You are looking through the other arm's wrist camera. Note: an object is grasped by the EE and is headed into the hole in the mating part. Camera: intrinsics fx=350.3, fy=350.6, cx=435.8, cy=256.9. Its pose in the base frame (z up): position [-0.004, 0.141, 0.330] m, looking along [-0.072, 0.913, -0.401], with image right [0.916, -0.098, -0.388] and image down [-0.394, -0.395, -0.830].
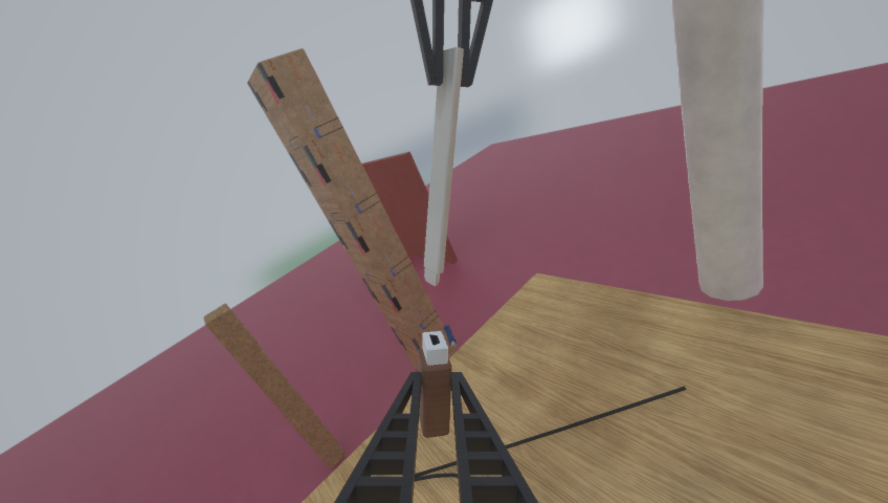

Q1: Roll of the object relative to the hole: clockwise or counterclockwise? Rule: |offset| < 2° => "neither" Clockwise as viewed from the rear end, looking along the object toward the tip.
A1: Counterclockwise
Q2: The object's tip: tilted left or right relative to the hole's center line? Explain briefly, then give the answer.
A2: Tip at (432, 283)
50 mm back along its center line: (444, 138)
If it were straight, that would be at (434, 138)
The difference has a component of 9.6 px right
At about 3.11 px/mm, that's 9.6 / 3.11 = 3.1 mm
Its rear end leans asin(3.1 / 50) = 4° that way, so its tip points left
Final answer: Left
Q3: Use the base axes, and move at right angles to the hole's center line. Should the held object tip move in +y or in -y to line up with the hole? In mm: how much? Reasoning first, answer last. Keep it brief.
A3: Move right ≈ 1.3 mm, along [0.91, -0.10, -0.40]
Move away from the camera ≈ -5.7 mm, along [0.05, 0.99, -0.13]
y: 1.3 × -0.1 + -5.7 × 0.99 = -5.8 mm
Final answer: -y, 5.8 mm
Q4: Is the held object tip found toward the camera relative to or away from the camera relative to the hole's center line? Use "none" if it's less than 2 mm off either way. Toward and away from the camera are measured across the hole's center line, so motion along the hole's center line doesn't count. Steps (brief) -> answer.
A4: Tip at (432, 283), hole at (434, 339)
Gap along the axis ≈ 19.8 mm
Pushed straight in, it lands at (431, 331)
Its miss has a component of 7.9 px away from the camera
Scale that way ≈ 1.38 px/mm
Offset = 7.9 / 1.38 = 5.7 mm
Final answer: Away
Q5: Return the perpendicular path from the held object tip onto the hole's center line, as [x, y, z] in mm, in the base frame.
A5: [0.9, -5.8, 0.2]
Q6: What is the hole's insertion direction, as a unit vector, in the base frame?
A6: [-0.41, -0.10, -0.90]
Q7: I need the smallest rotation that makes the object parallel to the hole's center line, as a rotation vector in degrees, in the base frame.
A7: [0, -4, 0]
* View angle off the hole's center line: 59°
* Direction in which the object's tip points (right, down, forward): [-0.08, 0.95, 0.30]
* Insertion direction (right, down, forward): [-0.02, 0.95, 0.30]
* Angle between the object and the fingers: 5°
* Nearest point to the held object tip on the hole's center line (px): (435, 289)
